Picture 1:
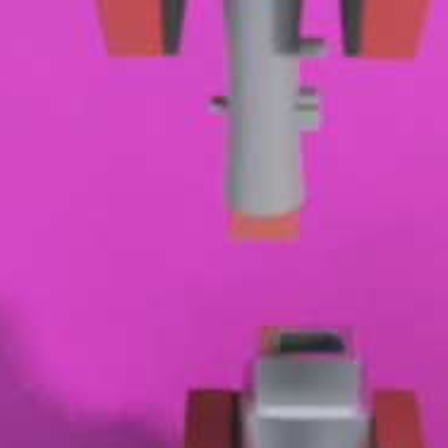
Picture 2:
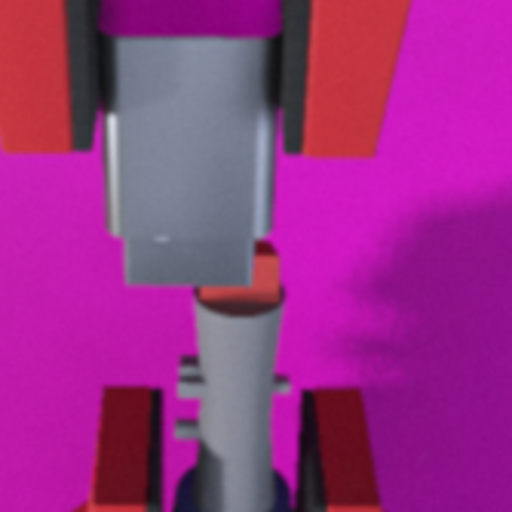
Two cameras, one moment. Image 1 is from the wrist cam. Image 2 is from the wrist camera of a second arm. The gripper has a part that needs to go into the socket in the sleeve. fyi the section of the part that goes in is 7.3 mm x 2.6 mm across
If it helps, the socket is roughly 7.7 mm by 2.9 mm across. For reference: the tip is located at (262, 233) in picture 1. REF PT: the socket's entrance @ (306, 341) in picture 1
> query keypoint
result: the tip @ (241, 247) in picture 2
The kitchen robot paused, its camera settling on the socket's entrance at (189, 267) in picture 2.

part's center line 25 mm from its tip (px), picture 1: (262, 28)
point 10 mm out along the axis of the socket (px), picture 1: (308, 264)
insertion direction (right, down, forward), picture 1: [0.02, 0.88, 0.47]
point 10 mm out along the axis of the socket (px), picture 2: (188, 358)
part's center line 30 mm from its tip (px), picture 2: (233, 480)
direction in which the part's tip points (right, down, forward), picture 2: [0.00, -0.83, -0.55]
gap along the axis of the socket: 5.7 mm
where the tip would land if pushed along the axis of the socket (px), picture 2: (242, 196)
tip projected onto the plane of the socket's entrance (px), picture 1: (262, 274)

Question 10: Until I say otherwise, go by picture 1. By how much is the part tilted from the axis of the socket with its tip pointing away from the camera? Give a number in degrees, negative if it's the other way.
0.0

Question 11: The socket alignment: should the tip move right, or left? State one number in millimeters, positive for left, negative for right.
-4.8

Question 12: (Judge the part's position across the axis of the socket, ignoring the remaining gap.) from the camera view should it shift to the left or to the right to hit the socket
to the right

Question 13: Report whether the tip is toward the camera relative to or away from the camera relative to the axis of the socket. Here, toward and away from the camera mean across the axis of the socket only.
away

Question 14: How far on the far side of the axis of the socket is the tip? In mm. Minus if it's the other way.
10.3

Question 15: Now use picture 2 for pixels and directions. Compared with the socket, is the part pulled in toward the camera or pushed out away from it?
Pushed out
